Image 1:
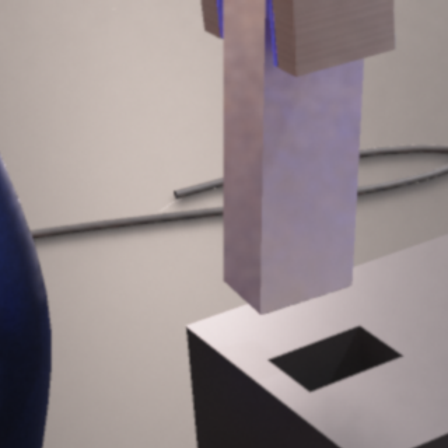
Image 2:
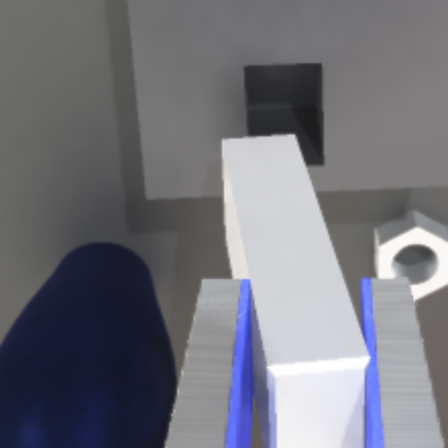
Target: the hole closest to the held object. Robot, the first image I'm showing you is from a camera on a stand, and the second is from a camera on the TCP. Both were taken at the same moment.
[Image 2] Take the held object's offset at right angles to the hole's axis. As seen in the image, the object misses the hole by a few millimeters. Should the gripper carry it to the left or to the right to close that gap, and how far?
To the right, 5.0 mm
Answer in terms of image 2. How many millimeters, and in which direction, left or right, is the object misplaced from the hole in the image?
5.0 mm, left
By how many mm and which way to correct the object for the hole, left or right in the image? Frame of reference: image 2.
5.0 mm right
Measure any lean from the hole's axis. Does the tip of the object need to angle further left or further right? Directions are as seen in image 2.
Further right
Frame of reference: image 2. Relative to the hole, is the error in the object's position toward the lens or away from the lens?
Away from the lens
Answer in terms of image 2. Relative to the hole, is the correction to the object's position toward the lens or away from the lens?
Toward the lens
